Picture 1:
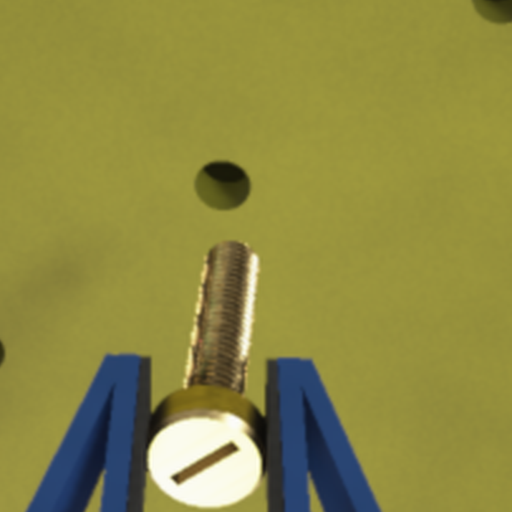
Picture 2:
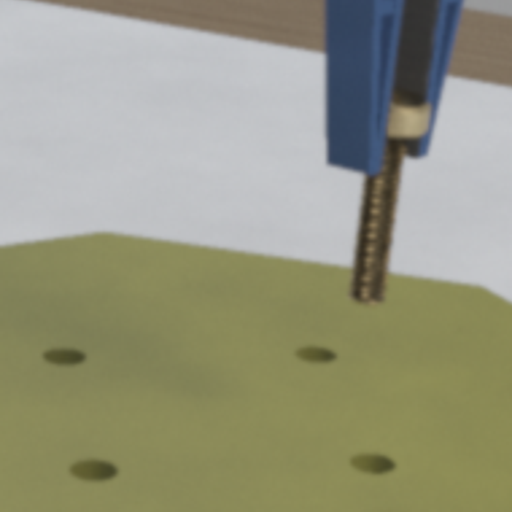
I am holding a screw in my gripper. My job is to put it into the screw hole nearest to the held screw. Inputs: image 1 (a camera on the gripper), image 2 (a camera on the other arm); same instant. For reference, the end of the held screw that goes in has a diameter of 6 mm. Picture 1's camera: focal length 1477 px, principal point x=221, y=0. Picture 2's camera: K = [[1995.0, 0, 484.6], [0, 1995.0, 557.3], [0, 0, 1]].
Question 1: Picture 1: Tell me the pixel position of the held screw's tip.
x=232, y=261
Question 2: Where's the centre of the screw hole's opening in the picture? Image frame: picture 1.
x=222, y=185
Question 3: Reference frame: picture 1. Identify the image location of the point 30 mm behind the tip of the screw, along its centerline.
x=206, y=450
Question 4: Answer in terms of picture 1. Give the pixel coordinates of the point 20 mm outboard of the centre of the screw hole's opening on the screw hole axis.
x=207, y=272
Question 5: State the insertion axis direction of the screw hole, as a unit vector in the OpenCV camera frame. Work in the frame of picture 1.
[0.09, -0.38, 0.92]
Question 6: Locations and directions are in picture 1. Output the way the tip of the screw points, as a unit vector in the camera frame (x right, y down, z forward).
[0.09, -0.42, 0.90]
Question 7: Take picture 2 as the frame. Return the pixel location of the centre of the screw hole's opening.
x=372, y=463
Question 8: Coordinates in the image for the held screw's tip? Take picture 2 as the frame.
x=366, y=298
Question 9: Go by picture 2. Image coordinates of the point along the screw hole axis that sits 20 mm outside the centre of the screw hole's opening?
x=383, y=345
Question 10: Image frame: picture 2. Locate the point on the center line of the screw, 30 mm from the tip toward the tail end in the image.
x=391, y=108
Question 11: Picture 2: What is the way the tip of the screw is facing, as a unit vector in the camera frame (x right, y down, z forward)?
[-0.15, 0.86, 0.48]
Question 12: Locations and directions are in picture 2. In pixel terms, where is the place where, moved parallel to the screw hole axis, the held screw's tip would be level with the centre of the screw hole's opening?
x=353, y=448
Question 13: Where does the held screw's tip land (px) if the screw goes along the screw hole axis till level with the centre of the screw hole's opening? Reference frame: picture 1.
x=248, y=151
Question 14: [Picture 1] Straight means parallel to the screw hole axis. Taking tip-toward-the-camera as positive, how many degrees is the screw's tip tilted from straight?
3 degrees
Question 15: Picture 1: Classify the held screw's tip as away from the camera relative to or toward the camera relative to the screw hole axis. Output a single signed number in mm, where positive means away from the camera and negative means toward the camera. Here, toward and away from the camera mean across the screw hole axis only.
-5.4
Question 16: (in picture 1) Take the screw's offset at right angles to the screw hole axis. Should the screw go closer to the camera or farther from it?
Farther
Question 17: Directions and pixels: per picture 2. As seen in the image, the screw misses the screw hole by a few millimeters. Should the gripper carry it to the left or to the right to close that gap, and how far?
To the right, 3.3 mm
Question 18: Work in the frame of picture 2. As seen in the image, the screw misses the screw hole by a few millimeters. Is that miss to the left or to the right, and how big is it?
To the left, 3.3 mm
